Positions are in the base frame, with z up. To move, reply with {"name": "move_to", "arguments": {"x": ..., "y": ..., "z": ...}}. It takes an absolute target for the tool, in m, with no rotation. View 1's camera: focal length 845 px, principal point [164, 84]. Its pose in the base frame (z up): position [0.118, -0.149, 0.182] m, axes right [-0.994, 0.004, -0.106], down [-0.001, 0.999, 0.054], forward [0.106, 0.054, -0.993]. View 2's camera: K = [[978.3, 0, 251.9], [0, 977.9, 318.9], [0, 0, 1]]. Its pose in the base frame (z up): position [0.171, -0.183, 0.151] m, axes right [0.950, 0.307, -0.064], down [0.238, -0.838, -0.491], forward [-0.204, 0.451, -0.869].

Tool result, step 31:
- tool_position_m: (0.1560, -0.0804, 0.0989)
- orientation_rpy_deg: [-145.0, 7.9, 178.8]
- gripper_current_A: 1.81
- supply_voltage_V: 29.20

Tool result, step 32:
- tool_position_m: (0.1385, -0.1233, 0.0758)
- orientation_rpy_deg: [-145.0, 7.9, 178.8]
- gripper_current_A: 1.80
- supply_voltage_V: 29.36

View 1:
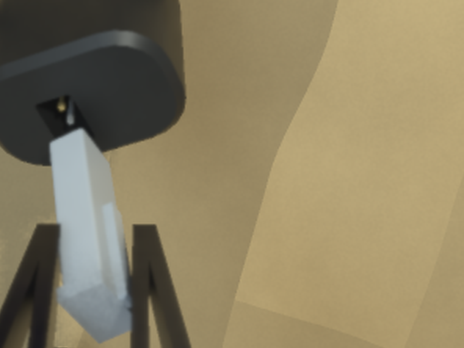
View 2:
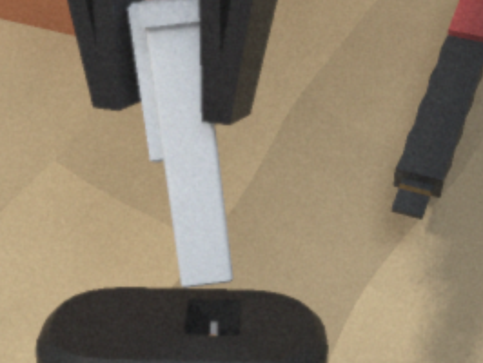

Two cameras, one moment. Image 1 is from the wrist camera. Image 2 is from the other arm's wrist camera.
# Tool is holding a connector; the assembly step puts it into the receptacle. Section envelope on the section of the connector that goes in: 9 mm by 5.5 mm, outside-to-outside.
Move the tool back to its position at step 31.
{"name": "move_to", "arguments": {"x": 0.1560, "y": -0.0804, "z": 0.0989}}
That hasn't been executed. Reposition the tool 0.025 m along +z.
{"name": "move_to", "arguments": {"x": 0.1385, "y": -0.1233, "z": 0.1008}}
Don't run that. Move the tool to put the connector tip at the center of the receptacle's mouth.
{"name": "move_to", "arguments": {"x": 0.1408, "y": -0.1279, "z": 0.0750}}
